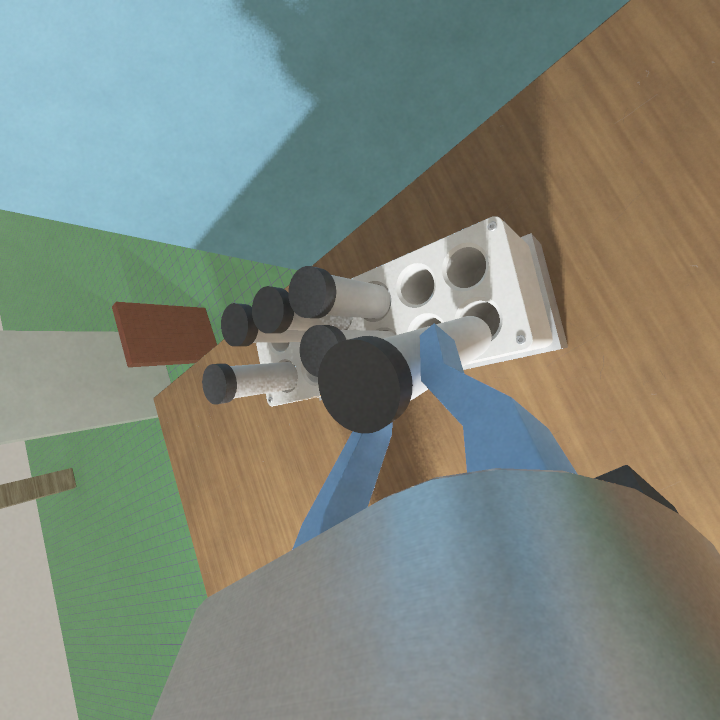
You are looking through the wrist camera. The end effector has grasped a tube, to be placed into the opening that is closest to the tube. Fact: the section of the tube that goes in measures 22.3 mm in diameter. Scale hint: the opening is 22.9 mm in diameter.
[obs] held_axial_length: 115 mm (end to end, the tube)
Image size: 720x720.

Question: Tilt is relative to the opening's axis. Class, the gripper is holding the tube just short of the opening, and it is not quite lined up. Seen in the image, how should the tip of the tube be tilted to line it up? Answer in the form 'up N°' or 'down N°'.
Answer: down 7°

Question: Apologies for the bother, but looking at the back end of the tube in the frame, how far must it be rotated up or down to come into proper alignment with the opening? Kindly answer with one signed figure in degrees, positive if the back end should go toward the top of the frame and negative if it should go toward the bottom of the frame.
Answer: +7°

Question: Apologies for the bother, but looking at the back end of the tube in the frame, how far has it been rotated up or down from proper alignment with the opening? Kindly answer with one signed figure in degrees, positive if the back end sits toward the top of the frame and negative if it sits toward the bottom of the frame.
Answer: -7°

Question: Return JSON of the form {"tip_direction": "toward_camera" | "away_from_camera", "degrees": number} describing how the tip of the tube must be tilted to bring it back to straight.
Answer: {"tip_direction": "toward_camera", "degrees": 4}

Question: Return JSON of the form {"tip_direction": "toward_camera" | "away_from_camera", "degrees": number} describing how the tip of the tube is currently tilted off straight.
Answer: {"tip_direction": "away_from_camera", "degrees": 4}

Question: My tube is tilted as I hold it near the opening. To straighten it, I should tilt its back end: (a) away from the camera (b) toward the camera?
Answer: a

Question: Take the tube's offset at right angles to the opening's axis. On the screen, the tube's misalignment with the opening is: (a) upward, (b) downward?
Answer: (b) downward

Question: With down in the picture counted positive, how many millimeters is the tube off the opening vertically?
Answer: 8.6 mm
